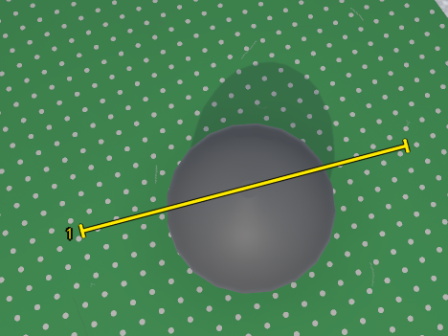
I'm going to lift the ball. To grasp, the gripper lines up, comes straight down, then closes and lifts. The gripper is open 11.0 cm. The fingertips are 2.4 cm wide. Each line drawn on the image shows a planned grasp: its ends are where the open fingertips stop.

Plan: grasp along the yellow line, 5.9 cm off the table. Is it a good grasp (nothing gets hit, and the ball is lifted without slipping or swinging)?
No.
